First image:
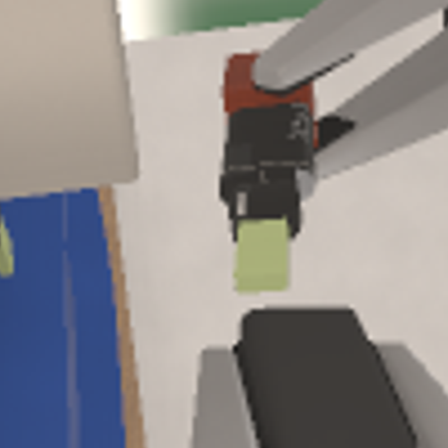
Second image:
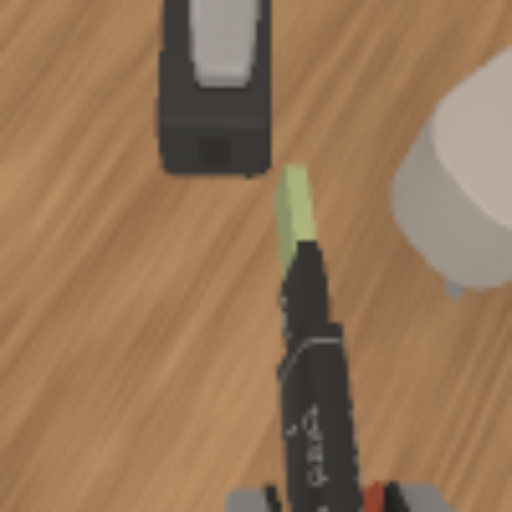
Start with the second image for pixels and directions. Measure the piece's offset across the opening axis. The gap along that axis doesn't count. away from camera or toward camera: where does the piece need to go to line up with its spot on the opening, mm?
toward camera, 6.3 mm
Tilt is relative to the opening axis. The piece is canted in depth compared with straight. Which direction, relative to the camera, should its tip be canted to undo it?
Toward the camera
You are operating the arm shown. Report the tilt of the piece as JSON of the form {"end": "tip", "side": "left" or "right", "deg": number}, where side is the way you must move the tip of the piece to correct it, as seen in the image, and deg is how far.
{"end": "tip", "side": "right", "deg": 5.6}
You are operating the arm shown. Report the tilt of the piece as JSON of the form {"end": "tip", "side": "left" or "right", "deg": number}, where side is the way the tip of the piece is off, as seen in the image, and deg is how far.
{"end": "tip", "side": "left", "deg": 5.6}
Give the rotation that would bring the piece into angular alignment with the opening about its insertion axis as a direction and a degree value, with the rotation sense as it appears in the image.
anticlockwise 12.0 deg
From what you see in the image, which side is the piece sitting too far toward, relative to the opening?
The right
